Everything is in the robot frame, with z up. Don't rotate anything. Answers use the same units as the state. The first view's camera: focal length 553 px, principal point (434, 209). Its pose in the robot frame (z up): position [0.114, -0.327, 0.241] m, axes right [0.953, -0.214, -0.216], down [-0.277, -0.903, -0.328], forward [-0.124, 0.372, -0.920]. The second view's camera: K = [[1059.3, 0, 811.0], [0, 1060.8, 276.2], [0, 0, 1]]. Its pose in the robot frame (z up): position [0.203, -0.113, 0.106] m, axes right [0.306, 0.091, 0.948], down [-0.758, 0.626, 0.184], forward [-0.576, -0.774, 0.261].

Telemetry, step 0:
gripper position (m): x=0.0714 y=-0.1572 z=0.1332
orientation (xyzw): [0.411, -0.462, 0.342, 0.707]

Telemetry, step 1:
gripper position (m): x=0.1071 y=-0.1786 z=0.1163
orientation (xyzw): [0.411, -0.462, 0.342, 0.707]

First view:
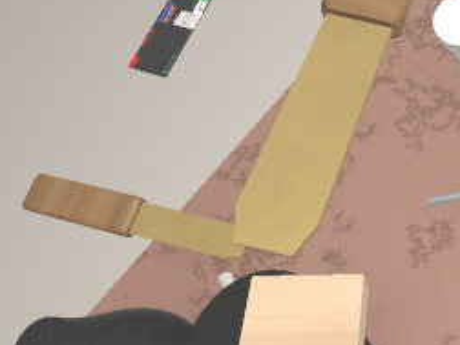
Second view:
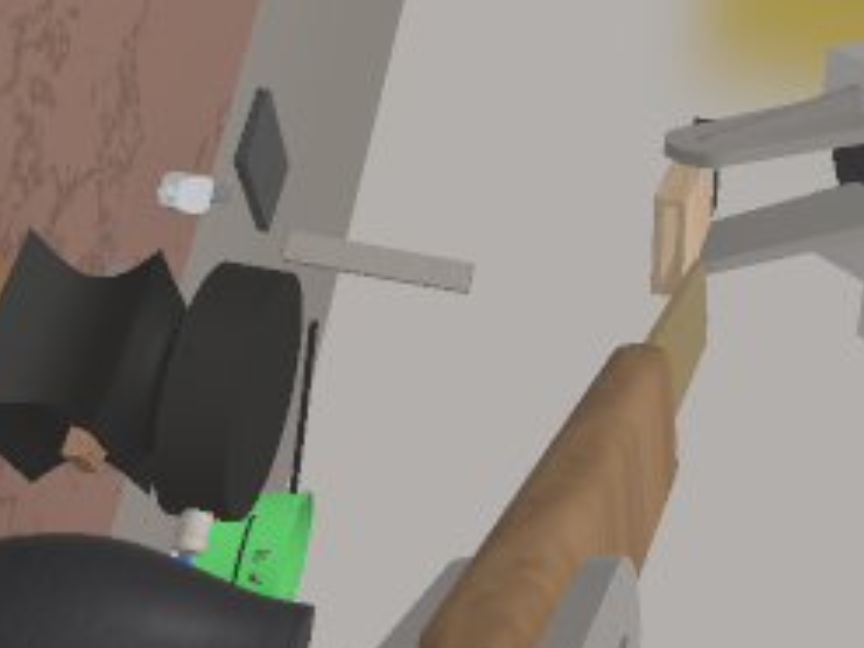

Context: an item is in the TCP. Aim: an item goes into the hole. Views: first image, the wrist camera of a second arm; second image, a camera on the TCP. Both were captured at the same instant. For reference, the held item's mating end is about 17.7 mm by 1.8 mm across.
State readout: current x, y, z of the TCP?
x=0.1071 y=-0.1786 z=0.1163
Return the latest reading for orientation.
[0.411, -0.462, 0.342, 0.707]
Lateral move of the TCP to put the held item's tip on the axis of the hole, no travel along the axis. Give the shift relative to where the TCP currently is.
x=0.0060 y=-0.0031 z=-0.0096
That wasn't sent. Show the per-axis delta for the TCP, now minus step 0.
x=0.0357 y=-0.0214 z=-0.0169
